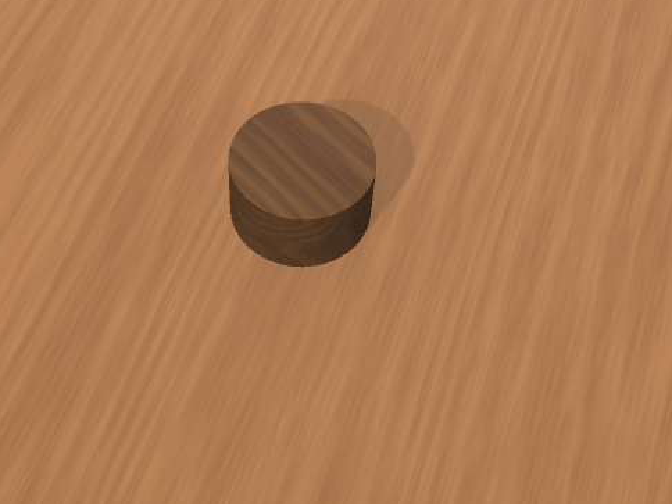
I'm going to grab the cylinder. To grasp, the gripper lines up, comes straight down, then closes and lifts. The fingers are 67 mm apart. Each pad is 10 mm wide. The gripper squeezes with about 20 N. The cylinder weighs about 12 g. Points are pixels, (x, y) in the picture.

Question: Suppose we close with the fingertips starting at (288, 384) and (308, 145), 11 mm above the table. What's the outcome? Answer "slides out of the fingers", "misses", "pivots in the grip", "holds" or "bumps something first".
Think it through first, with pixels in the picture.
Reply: Way in: a finger hits the cylinder at (291, 116).
Answer: bumps something first
